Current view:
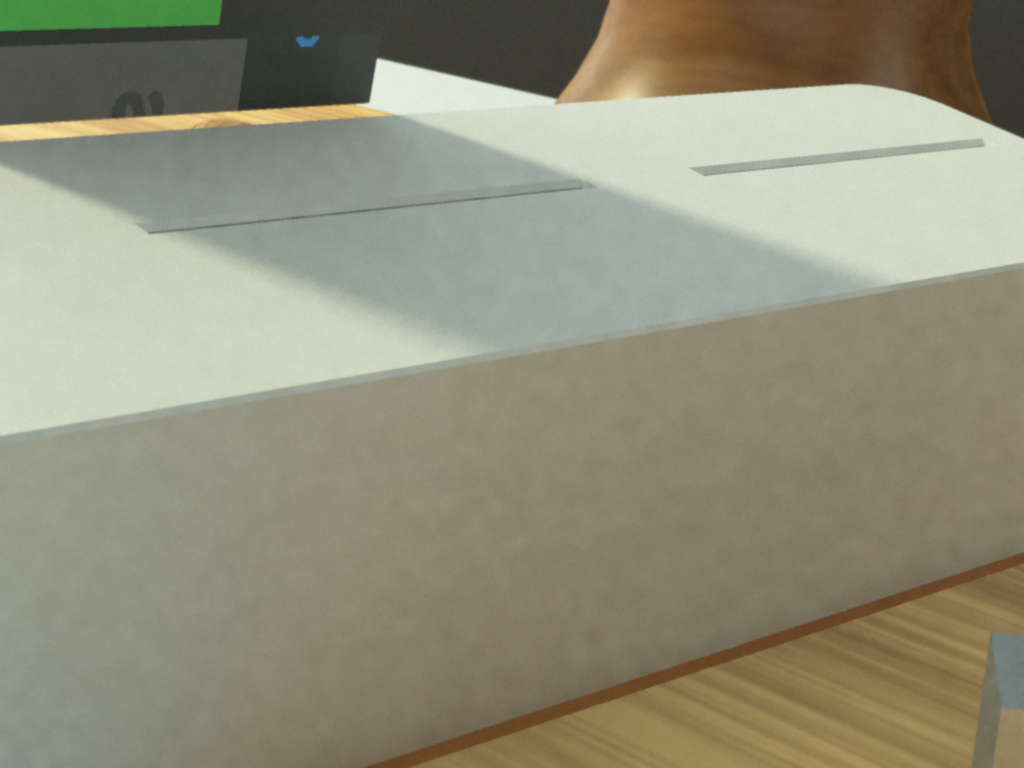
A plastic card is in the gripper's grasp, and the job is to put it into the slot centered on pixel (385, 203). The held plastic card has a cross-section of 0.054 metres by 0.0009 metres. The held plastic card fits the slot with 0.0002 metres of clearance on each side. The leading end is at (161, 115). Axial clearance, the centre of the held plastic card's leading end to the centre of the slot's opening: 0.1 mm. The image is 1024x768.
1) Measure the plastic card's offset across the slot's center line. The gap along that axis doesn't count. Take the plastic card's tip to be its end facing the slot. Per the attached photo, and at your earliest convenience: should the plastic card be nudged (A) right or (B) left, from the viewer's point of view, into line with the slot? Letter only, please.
A
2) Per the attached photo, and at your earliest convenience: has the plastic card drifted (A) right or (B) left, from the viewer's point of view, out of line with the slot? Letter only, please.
B
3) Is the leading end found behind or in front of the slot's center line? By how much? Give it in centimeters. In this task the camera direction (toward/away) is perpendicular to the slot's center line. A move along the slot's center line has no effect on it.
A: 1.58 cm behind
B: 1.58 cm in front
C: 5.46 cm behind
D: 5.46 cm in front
A
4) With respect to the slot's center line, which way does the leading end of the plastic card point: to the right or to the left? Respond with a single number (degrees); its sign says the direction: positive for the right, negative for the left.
0
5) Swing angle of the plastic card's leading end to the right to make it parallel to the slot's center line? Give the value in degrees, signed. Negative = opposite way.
0
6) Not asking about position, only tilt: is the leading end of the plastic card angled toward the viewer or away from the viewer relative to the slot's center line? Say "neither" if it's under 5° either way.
neither
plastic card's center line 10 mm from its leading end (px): (173, 21)
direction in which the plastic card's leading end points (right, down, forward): [-0.19, 0.90, 0.40]
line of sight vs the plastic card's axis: 72°
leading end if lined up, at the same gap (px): (385, 202)
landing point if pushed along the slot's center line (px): (160, 116)
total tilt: 0°
